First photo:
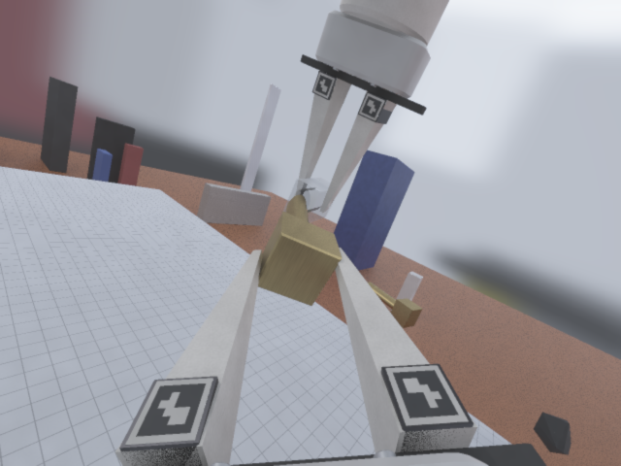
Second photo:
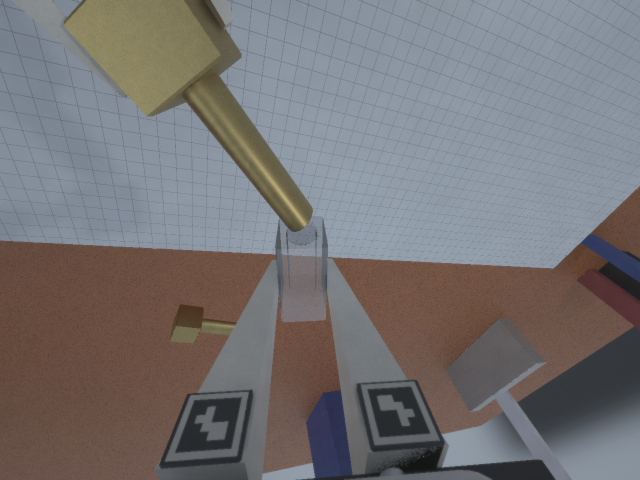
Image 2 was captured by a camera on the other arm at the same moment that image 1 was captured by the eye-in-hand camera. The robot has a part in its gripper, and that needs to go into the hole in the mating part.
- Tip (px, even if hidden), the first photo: [295, 207]
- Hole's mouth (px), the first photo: [300, 202]
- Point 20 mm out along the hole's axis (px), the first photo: [289, 204]
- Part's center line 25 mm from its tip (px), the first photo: [296, 217]
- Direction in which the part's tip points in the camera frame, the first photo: [-0.06, -0.42, 0.90]
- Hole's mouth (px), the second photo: [301, 230]
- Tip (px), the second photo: [300, 217]
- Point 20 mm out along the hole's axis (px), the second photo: [300, 196]
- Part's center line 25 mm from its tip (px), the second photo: [273, 182]
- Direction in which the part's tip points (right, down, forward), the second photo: [0.52, 0.69, 0.50]
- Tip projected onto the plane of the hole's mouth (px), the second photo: [301, 226]
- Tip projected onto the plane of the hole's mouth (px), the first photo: [298, 206]
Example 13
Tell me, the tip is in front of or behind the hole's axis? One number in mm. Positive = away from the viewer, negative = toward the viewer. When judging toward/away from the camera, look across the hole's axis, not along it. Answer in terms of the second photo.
4.7
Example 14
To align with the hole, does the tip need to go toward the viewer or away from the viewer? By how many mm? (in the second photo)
4.7 mm toward
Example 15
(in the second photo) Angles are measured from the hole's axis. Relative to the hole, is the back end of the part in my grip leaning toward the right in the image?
No
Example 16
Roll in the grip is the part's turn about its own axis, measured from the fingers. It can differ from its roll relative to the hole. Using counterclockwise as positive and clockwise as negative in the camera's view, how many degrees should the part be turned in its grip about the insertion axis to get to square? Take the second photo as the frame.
+27°
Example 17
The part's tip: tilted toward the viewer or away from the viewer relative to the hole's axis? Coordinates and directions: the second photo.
Away
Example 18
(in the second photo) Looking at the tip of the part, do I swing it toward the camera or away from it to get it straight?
Toward
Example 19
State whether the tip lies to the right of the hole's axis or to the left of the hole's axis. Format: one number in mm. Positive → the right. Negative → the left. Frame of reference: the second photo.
-0.1
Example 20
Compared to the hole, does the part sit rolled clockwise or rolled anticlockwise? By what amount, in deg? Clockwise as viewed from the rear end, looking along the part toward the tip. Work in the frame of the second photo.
3° clockwise
